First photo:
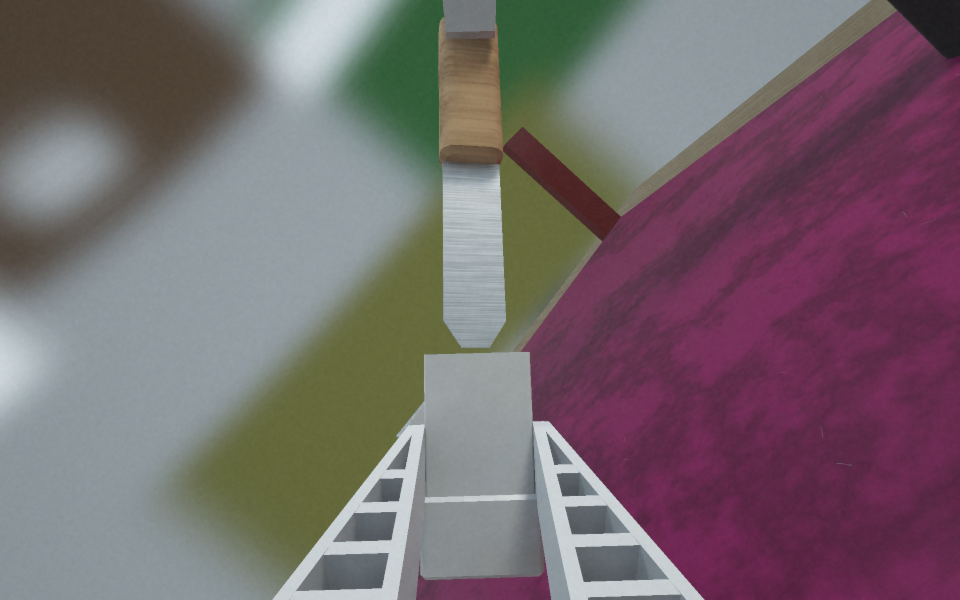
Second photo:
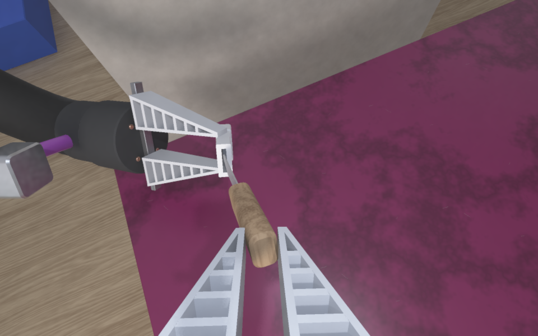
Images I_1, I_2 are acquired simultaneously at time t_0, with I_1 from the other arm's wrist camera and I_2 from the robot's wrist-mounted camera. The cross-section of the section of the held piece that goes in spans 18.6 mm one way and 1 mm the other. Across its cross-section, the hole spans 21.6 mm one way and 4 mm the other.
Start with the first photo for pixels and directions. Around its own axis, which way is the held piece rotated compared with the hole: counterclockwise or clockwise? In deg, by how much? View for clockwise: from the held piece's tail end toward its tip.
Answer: 8.3° counterclockwise

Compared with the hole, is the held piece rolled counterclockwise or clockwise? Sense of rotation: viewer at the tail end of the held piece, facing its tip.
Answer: counterclockwise

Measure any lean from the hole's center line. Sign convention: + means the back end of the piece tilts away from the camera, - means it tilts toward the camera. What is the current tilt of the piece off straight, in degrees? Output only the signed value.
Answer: +9.2

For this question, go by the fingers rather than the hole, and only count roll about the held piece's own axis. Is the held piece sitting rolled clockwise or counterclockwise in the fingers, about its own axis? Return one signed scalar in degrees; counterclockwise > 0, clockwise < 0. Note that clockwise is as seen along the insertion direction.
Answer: 8.9
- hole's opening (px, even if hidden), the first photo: (476, 354)
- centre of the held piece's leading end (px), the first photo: (475, 347)
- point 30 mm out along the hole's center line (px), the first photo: (474, 253)
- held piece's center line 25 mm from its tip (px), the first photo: (473, 267)
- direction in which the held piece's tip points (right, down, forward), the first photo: [0.03, 0.95, -0.31]
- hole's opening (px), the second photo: (224, 160)
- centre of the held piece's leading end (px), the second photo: (224, 161)
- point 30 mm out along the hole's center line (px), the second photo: (224, 176)
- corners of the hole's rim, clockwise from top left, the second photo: (221, 148), (226, 148), (227, 172), (223, 172)
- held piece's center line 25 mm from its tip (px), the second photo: (230, 173)
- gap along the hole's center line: 1.9 mm
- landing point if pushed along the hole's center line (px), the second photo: (224, 160)
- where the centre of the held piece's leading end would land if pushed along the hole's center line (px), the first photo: (475, 354)
